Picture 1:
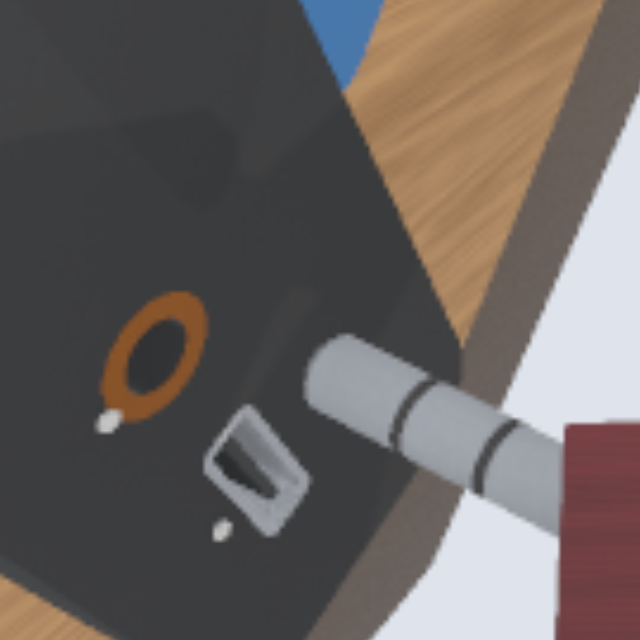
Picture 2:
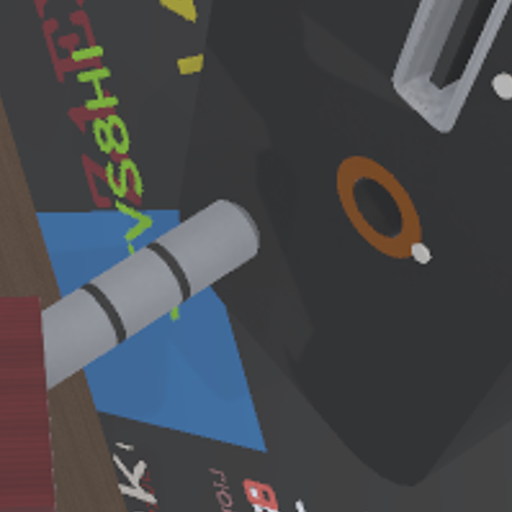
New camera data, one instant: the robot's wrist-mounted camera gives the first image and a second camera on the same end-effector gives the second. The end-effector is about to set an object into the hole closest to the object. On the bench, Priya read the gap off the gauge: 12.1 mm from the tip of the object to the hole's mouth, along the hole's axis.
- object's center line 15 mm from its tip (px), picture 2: [118, 303]
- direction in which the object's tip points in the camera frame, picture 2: [0.83, -0.50, 0.23]
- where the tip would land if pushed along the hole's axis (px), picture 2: [341, 166]
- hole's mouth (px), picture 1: [156, 356]
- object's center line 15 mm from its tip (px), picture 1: [480, 448]
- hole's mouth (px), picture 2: [377, 207]
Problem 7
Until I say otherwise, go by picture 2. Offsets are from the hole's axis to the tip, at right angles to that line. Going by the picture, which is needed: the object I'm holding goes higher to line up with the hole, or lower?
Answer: lower
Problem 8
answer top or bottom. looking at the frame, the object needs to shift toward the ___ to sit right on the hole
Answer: bottom
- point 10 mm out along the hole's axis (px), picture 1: [258, 408]
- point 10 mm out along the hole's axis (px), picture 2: [296, 255]
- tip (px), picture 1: [323, 366]
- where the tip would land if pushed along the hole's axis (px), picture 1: [200, 305]
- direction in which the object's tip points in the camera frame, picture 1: [-0.86, -0.40, 0.30]
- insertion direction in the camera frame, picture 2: [0.85, -0.47, 0.24]
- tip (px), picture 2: [243, 223]
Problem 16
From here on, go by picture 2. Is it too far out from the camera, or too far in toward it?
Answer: Too far out from the camera, 1 mm.
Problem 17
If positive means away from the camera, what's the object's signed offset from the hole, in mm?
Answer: +1 mm
